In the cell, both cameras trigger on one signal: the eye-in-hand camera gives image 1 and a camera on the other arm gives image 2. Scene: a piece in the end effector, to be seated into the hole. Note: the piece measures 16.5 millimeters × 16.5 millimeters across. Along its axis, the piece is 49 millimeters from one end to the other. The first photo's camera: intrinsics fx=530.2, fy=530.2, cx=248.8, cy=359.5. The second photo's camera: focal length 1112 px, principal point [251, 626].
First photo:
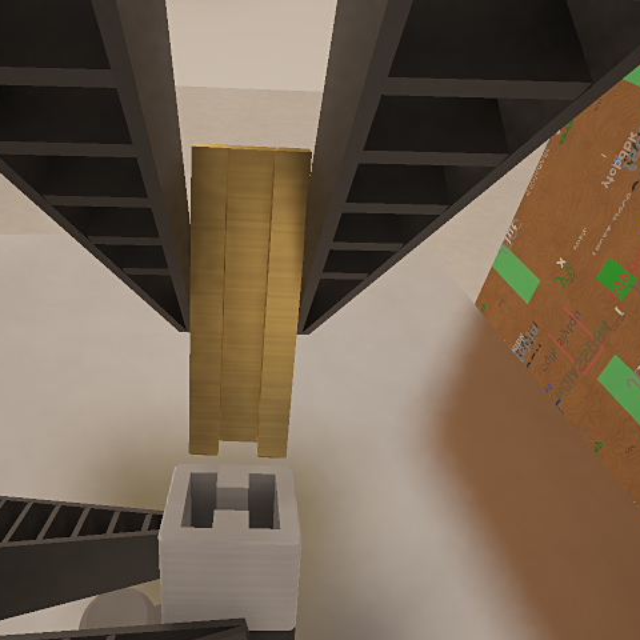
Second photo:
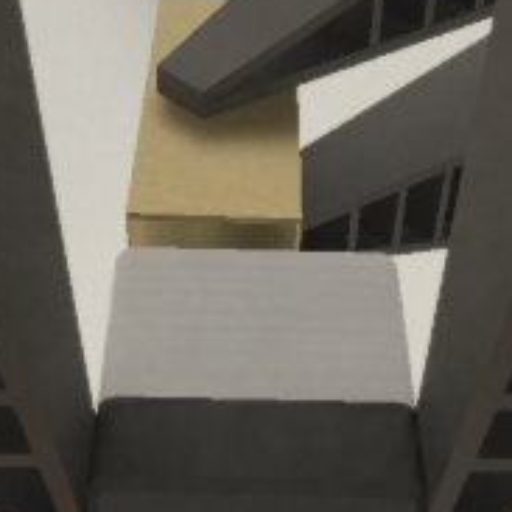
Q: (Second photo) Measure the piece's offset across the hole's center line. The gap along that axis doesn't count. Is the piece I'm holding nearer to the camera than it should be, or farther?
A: It's farther than it should be.
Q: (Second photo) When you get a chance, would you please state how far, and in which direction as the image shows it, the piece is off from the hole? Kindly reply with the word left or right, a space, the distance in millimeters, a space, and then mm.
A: left 3.9 mm
